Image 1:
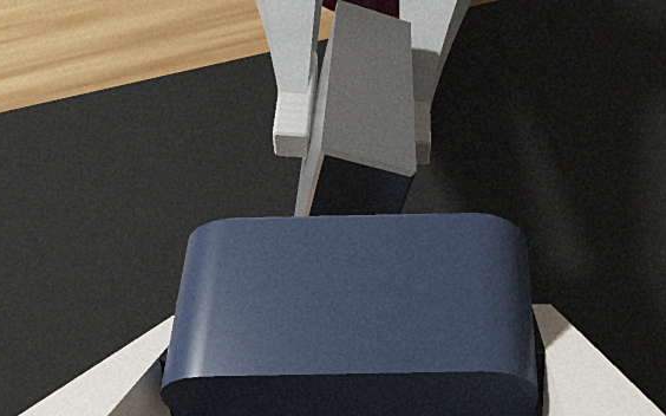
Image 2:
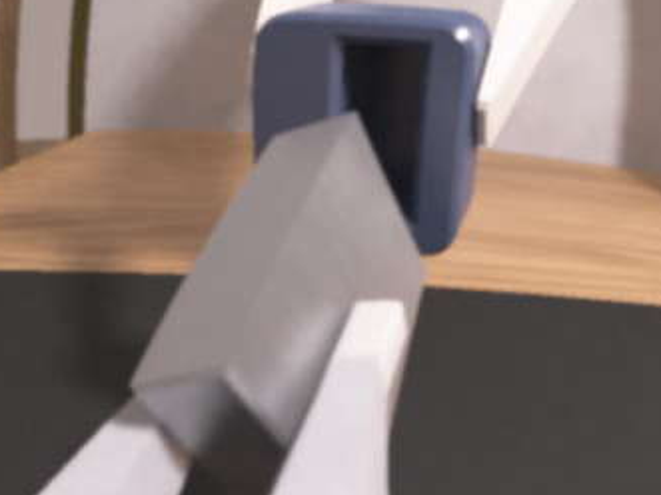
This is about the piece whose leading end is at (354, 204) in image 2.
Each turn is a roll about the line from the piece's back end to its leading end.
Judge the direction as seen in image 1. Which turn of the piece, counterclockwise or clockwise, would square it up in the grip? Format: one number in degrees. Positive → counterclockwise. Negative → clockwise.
13

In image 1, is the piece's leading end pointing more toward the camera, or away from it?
toward

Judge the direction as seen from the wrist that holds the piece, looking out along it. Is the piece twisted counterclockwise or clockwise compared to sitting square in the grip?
counterclockwise
